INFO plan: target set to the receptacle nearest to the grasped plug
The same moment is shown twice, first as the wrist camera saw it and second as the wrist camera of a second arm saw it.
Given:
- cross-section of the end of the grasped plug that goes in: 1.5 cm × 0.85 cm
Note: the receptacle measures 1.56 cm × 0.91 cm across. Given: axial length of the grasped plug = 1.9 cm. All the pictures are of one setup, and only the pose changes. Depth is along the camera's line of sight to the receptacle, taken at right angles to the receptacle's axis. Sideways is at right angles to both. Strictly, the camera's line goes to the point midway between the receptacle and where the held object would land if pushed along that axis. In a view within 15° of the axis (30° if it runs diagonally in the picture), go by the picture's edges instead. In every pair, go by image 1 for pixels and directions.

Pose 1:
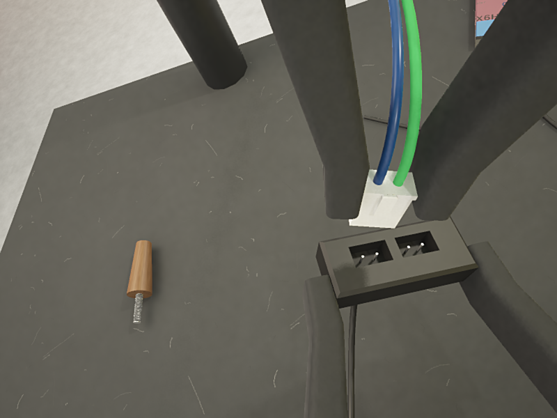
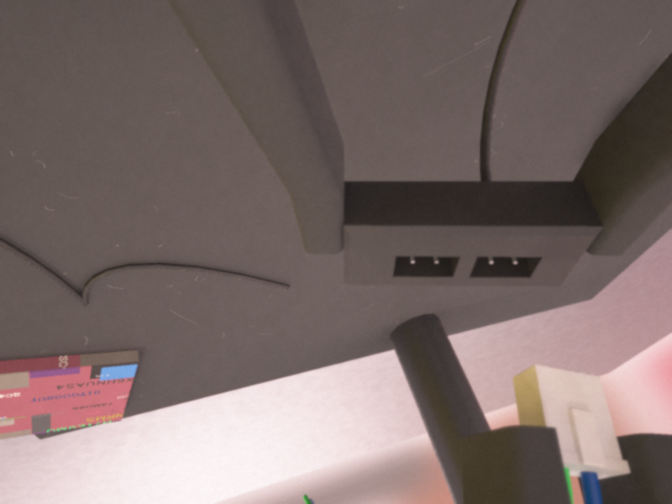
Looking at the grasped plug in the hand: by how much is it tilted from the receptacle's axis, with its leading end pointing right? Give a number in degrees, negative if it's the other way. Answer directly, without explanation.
-2

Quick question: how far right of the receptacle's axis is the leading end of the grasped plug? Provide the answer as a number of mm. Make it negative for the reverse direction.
-5.5

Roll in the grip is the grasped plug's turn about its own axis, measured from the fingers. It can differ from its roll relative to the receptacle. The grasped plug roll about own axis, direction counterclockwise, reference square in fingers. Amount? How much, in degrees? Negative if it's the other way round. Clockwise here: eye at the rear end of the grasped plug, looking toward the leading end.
0

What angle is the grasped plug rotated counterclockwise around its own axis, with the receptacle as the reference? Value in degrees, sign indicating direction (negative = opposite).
-14

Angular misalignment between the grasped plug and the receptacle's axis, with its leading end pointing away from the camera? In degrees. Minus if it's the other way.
-3

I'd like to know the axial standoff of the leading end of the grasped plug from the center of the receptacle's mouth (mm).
27.1 mm

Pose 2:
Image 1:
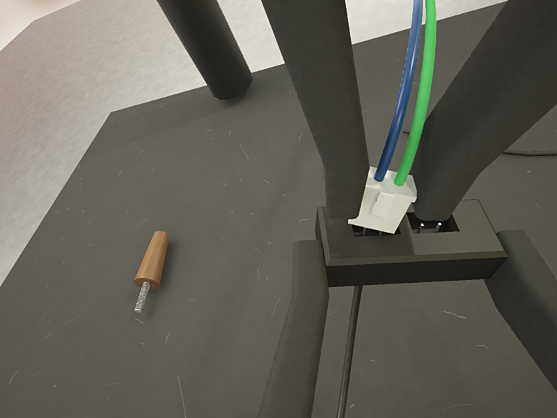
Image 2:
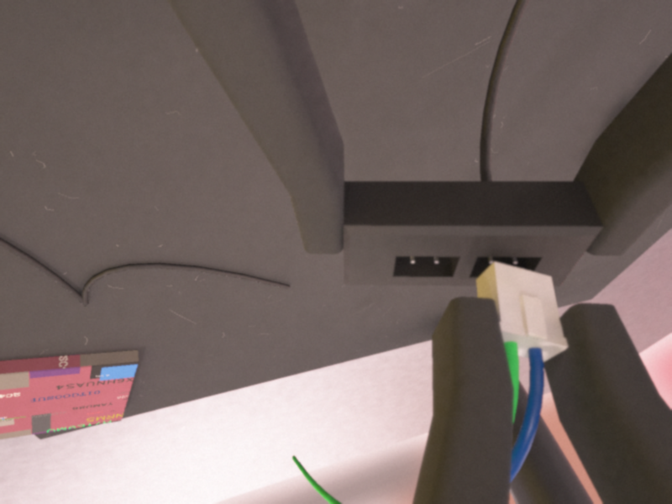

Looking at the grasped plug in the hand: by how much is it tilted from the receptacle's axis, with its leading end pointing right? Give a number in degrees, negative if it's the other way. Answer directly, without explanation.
-5

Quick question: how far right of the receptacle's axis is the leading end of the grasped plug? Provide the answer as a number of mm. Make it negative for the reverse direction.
-1.5

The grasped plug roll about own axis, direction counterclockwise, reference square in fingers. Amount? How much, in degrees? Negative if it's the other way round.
-11

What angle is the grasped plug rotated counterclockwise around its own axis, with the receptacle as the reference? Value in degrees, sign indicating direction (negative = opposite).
-16

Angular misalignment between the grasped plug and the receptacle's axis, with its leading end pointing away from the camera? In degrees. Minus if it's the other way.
-2

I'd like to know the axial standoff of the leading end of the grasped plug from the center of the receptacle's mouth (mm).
2.7 mm

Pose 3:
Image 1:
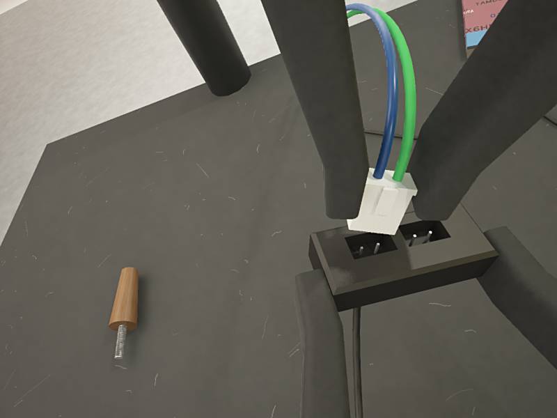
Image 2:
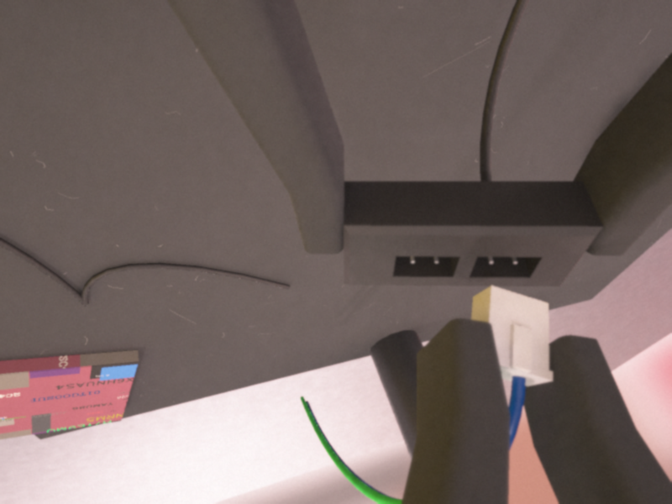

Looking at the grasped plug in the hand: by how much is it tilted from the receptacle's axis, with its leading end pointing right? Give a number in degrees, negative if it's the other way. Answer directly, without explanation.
-4

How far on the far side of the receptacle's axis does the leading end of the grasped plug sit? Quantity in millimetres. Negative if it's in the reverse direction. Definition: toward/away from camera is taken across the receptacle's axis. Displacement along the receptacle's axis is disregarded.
2.1

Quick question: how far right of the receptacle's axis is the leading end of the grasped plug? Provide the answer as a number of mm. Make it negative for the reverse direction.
-2.3

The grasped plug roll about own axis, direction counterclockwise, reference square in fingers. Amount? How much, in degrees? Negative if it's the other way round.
1

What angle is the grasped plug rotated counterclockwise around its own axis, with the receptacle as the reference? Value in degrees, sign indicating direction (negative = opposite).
-16

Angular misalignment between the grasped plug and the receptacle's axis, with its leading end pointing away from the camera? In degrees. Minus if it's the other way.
-14

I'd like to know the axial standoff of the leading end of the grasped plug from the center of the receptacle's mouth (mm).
7.3 mm

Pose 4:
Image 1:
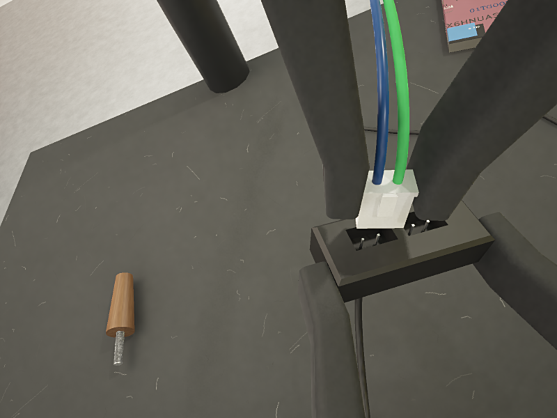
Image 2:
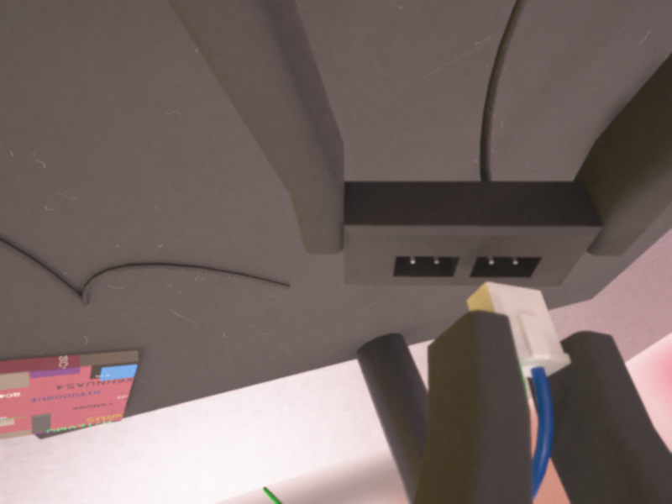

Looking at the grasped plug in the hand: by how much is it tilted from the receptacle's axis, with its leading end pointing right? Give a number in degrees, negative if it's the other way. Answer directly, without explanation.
2

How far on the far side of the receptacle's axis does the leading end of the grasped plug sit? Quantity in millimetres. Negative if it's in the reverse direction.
1.9

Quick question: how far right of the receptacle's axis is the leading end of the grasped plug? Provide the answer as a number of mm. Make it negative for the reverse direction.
0.5

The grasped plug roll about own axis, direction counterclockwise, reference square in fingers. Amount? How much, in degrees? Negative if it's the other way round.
0

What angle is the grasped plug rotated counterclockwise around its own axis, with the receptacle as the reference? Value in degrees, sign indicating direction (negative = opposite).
-19

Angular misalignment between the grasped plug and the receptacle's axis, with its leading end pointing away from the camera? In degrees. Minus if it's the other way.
3

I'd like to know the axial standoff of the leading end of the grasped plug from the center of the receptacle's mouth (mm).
7.2 mm
